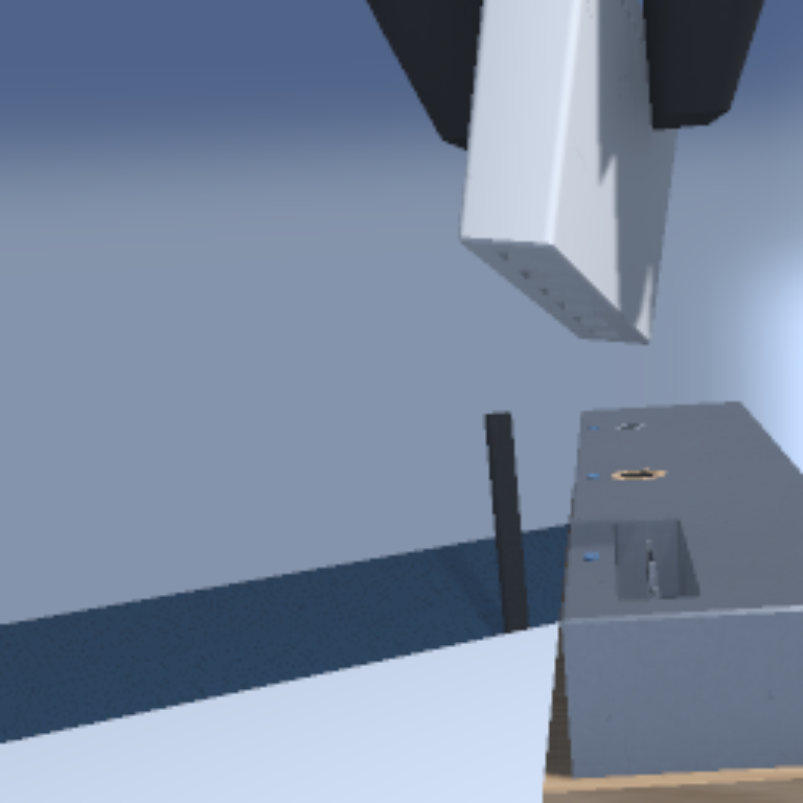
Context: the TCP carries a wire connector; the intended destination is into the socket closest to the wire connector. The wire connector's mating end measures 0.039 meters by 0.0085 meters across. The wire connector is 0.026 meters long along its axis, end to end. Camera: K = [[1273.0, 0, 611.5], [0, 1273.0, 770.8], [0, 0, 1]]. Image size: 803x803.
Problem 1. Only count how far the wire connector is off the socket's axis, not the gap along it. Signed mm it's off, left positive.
7.6 mm

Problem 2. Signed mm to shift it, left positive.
-7.6 mm

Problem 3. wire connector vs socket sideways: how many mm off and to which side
7.6 mm, left

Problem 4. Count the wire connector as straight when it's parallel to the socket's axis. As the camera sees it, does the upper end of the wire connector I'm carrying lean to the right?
Yes

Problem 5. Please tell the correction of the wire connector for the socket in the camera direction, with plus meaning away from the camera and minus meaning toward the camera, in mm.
+16.0 mm

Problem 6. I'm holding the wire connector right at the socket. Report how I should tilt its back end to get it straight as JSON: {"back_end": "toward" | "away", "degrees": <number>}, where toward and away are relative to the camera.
{"back_end": "toward", "degrees": 14}
